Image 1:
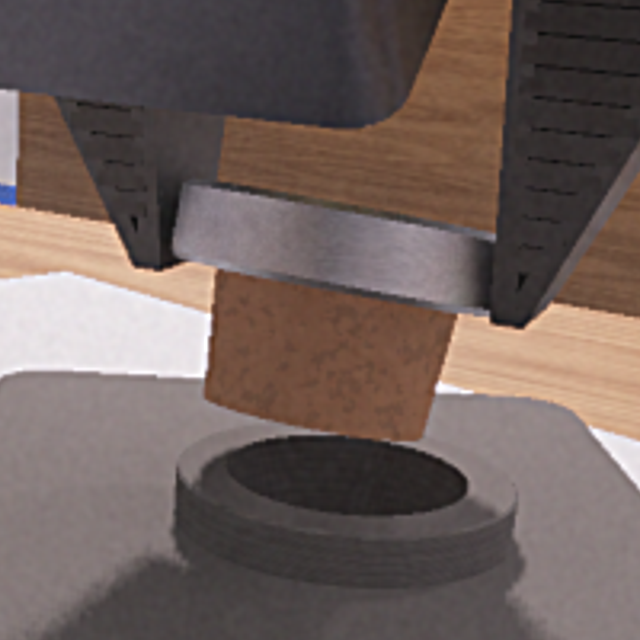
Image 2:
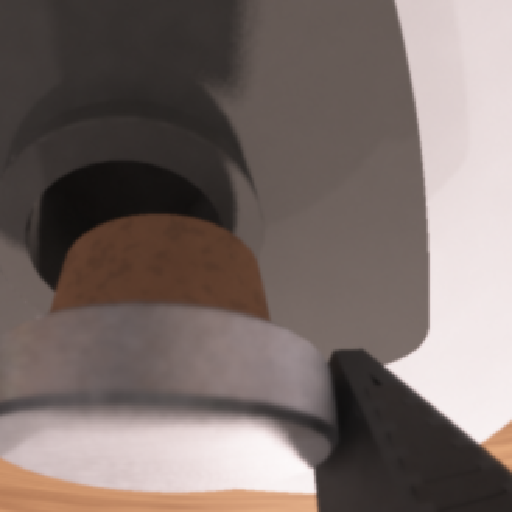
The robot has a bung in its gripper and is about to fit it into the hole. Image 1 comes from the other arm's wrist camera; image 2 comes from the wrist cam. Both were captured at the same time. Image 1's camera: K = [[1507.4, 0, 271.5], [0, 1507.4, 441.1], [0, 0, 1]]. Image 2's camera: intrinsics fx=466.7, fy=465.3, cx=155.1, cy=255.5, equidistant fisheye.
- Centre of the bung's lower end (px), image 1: [312, 416]
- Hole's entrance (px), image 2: [124, 249]
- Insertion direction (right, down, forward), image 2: [0.00, -0.64, 0.77]
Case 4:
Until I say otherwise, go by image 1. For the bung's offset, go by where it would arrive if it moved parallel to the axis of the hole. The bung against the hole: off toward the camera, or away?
away
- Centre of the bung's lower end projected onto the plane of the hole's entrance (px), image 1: [308, 461]
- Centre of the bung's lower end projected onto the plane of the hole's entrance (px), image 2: [161, 254]
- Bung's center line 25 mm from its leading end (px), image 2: [154, 441]
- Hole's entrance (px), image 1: [347, 472]
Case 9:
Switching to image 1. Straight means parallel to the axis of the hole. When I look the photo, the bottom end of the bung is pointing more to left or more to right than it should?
left
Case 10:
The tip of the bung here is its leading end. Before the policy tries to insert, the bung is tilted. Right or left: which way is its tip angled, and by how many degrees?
Left, 6 degrees
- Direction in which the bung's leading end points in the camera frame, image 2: [0.04, -0.78, 0.62]
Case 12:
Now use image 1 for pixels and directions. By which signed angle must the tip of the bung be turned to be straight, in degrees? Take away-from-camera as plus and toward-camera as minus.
+10°
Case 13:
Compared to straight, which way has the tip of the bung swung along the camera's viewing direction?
Toward the camera
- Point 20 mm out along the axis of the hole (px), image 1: [361, 327]
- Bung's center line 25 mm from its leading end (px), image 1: [347, 232]
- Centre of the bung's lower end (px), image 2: [161, 281]
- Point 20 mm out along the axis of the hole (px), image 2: [117, 344]
